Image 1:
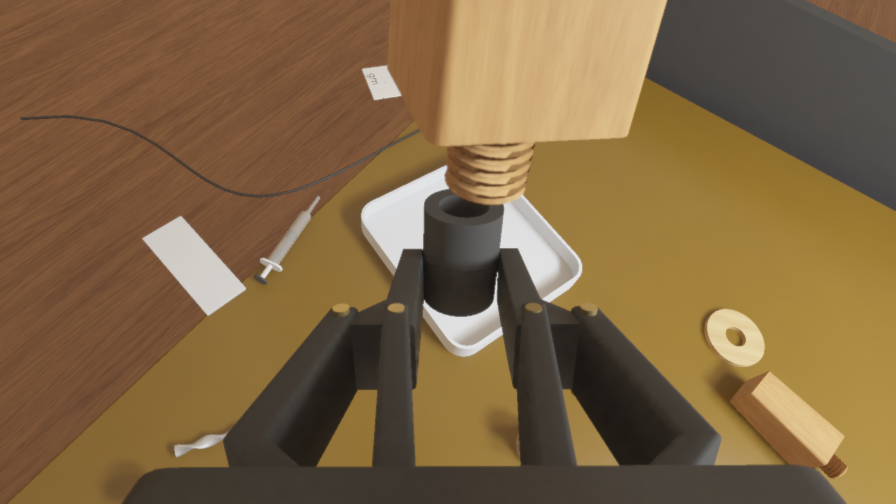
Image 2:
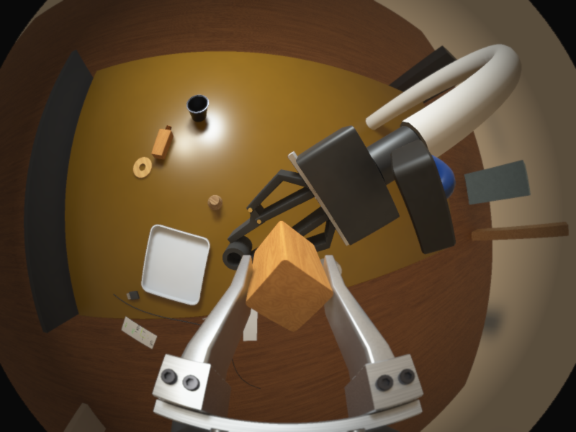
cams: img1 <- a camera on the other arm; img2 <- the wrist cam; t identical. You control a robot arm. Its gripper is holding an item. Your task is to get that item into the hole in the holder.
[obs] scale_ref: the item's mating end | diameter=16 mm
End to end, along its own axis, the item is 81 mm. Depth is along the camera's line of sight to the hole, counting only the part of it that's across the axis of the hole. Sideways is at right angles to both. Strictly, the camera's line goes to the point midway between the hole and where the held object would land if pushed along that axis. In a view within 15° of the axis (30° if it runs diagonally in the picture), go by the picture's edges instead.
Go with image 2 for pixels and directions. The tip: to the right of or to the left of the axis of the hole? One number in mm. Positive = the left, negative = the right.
-38.7
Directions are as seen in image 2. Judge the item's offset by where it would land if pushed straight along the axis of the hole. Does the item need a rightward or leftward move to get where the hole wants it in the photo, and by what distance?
Leftward, 38.7 mm
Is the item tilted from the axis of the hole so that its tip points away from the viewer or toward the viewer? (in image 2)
away
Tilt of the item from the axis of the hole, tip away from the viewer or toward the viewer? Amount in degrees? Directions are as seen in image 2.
away, 6 deg
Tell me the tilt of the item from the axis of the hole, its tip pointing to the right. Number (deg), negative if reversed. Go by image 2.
-1
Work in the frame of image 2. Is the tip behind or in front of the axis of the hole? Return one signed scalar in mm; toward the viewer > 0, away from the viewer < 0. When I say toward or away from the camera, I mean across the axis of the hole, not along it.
54.1
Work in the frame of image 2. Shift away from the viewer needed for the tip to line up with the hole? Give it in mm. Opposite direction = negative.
54.1
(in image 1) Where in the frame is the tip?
(484,183)
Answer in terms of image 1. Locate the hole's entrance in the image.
(464,205)
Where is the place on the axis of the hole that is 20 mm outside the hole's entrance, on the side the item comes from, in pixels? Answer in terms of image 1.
(467,150)
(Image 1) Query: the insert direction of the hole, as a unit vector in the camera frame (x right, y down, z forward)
[-0.04, 0.85, 0.53]
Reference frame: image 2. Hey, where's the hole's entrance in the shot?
(234,259)
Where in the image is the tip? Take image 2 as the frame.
(283,243)
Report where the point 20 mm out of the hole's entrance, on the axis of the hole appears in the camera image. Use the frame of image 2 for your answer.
(229,268)
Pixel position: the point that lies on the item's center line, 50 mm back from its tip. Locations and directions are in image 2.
(286,269)
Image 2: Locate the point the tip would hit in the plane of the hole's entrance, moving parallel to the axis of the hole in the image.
(284,227)
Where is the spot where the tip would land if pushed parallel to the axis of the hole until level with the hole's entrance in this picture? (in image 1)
(470,338)
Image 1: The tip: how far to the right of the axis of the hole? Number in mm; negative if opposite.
4.6
